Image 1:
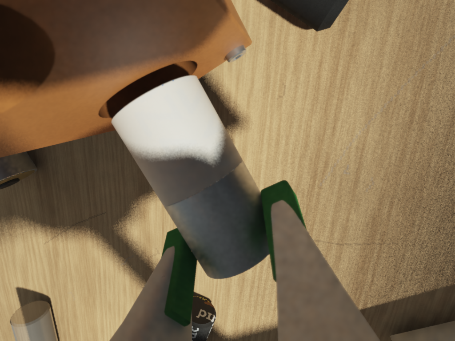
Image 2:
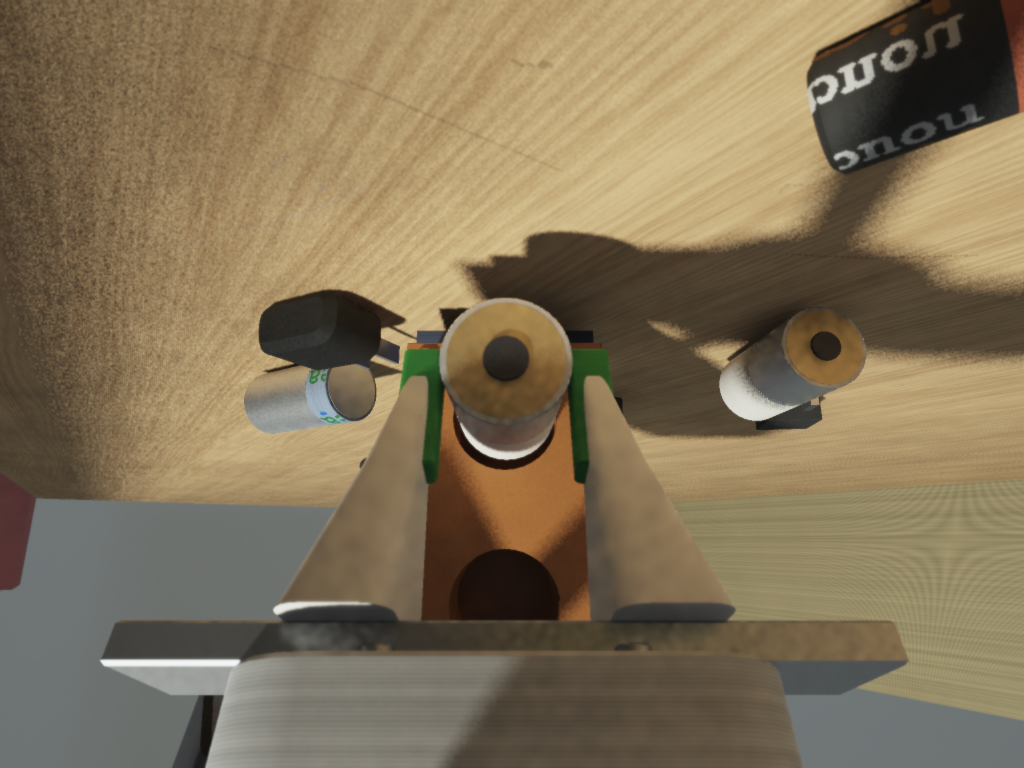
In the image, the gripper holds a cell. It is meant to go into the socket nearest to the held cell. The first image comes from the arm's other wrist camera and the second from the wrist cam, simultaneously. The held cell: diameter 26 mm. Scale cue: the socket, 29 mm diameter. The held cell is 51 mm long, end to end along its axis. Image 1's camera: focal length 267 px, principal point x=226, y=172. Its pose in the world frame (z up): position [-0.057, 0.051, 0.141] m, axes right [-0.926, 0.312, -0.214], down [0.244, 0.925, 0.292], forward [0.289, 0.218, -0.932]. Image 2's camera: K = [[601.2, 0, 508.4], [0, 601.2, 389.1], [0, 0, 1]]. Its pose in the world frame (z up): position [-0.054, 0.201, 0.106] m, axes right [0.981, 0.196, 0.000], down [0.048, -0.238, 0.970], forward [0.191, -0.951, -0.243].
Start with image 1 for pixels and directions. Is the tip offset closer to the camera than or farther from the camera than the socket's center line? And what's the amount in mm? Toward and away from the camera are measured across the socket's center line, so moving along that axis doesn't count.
1.2 mm farther
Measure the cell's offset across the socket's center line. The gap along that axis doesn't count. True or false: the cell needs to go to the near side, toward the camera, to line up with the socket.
True
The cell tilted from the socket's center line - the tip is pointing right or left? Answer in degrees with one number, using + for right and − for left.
0
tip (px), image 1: x=155, y=99
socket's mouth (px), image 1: x=150, y=91
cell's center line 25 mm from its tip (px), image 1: x=201, y=178
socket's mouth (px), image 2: x=504, y=417
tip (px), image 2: x=506, y=412
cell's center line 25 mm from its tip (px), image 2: x=506, y=390
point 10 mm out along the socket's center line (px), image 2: x=504, y=410
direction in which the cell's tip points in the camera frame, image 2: [0.00, 0.24, 0.97]
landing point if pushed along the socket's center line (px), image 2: x=506, y=414
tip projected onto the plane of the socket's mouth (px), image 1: x=150, y=92
